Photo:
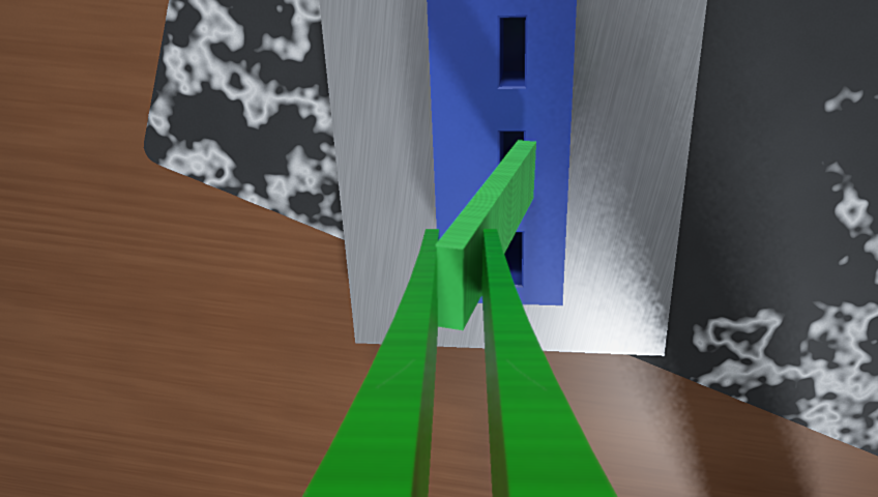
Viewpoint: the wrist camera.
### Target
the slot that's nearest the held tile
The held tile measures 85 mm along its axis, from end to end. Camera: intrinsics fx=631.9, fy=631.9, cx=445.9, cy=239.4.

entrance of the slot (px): x=511, y=163
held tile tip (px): x=526, y=169
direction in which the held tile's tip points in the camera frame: [0.29, -0.38, 0.87]
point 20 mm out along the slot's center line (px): x=509, y=181
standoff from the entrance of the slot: 11.3 mm
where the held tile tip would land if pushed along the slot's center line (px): x=526, y=159
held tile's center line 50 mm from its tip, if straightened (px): x=524, y=228
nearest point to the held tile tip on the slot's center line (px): x=510, y=173

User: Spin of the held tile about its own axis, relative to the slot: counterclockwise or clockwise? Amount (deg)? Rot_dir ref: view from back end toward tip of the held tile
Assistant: clockwise, 2 deg

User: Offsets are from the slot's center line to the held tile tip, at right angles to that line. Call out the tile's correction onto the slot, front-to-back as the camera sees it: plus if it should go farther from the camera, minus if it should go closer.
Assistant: +1.4 mm

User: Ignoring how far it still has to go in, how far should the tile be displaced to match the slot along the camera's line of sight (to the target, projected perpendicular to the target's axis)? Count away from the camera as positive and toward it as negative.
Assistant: +1.4 mm

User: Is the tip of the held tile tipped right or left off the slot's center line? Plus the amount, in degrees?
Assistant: right, 10 deg

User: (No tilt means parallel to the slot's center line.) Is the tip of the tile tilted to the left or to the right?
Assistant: The tip is tilted to the right.

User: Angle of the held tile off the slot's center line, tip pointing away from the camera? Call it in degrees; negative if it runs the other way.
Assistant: 0

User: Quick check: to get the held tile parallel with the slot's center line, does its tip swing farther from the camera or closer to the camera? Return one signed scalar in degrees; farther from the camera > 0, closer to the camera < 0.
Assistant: 0
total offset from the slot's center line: 5.2 mm
